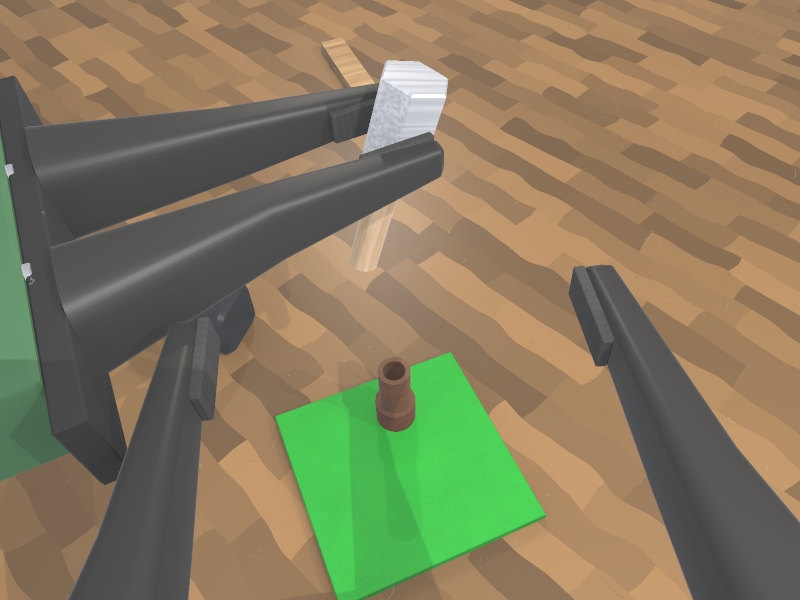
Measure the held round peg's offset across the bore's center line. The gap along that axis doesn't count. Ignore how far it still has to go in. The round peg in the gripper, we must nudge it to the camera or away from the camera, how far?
Away from the camera, 3 mm.

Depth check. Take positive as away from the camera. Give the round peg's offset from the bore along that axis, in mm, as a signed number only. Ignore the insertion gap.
-3

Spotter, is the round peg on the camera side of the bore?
Yes

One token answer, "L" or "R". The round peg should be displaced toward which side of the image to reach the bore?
R

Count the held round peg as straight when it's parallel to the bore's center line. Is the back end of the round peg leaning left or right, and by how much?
Right, 15°

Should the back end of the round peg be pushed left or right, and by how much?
Left, 15°

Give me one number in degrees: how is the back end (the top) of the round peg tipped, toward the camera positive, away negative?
-3°

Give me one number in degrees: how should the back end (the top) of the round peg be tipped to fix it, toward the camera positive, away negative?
+3°
